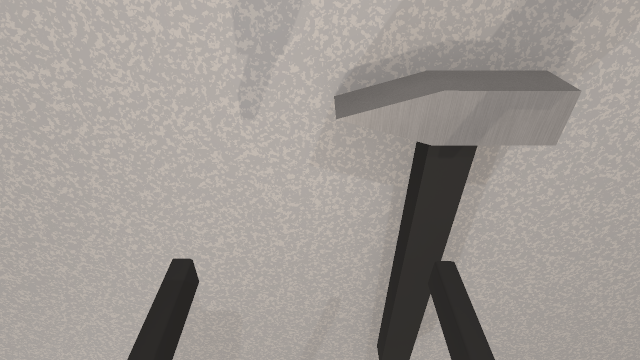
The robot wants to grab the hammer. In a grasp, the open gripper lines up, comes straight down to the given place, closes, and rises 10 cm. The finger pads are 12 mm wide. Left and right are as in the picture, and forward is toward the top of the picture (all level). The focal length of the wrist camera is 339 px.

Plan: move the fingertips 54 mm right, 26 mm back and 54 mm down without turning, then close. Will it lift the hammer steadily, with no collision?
Yes.

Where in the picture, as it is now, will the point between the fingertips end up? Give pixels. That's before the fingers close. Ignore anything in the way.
[422, 218]

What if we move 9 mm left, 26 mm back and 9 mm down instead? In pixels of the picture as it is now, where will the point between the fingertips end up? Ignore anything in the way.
[292, 296]

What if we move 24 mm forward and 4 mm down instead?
[313, 208]
